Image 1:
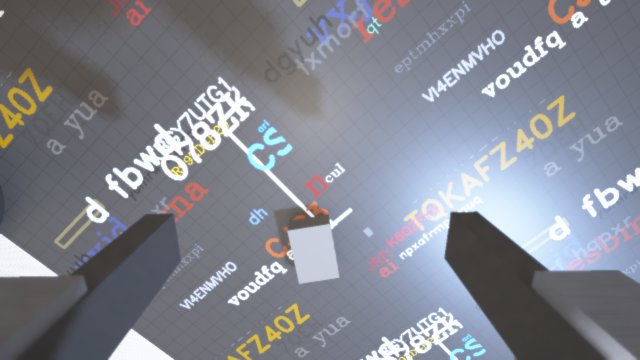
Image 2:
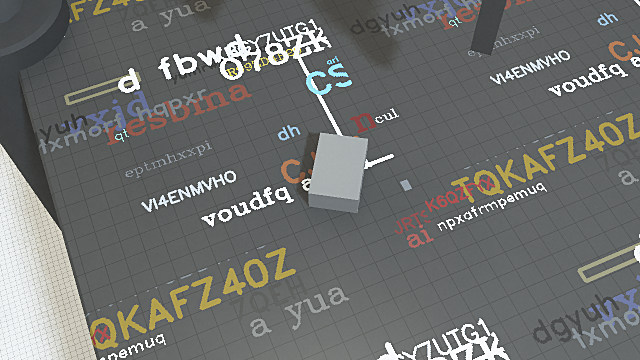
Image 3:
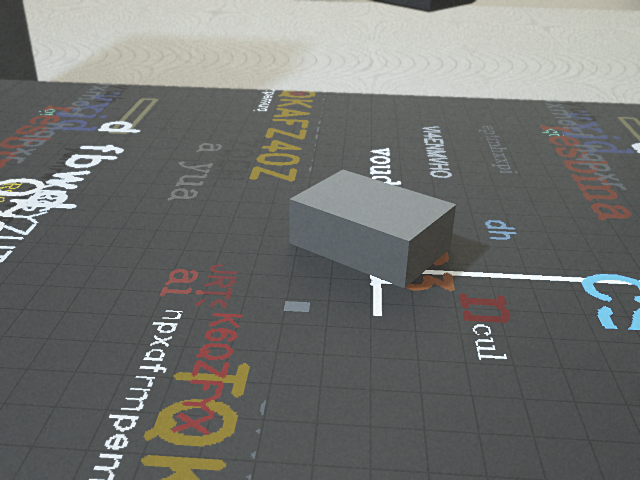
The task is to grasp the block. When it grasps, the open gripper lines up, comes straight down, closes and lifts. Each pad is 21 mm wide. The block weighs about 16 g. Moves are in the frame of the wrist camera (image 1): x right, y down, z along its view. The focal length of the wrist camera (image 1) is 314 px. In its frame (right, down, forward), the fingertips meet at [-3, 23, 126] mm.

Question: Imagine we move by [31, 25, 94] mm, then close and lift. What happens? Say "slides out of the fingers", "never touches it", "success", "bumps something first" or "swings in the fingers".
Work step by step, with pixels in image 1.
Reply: Open fingertips: [282, 248] and [436, 246]
Their height above the table: 6 mm
Way in: clear.
The fingers overlap it by 9 mm from their tips.
Width at the pads: 27 mm
Once gripped, the pads press on it head-on.
Weight: about 16 g
Center of mass: [314, 249], 0 mm horizontally from the middle of where it's gripped
The pads can hold that.
Answer: success
